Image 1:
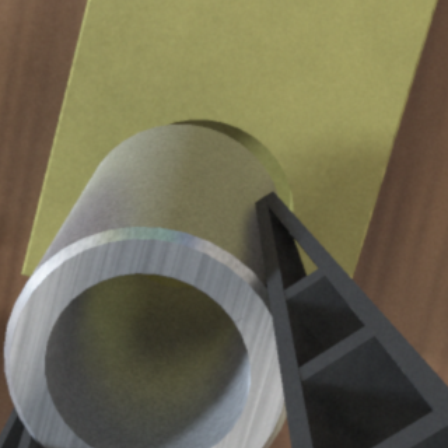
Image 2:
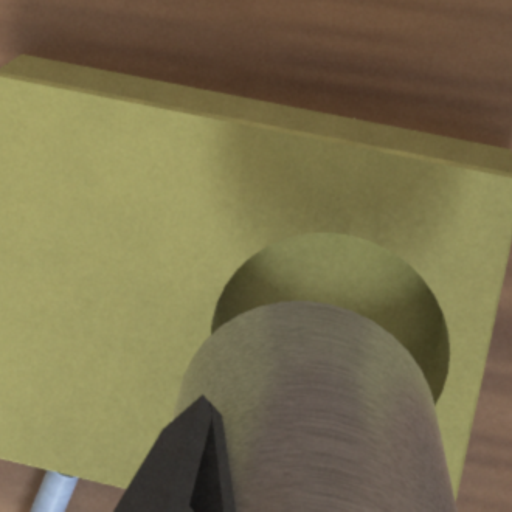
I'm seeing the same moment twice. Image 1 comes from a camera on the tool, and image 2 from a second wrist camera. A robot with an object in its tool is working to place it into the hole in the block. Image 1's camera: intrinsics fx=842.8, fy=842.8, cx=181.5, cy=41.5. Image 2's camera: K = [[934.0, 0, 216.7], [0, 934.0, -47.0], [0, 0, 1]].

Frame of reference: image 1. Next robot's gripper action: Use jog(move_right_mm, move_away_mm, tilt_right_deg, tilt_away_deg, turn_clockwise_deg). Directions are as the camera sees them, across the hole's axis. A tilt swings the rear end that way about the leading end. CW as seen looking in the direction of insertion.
jog(2.9, 2.8, 0, -1, 0)
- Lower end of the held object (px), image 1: (181,221)
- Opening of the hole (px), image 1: (200,210)
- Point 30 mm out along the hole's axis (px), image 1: (189,272)
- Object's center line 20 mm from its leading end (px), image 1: (170,269)
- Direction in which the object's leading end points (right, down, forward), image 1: [0.09, -0.16, 0.98]
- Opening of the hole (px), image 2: (328,347)
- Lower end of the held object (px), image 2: (304,424)
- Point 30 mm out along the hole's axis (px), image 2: (326,478)
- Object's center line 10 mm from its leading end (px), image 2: (303,473)
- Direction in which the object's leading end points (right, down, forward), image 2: [0.10, -0.11, 0.99]
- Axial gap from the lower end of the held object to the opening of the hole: 15.8 mm
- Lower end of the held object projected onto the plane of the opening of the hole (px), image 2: (308,361)
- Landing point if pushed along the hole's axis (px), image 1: (188,193)
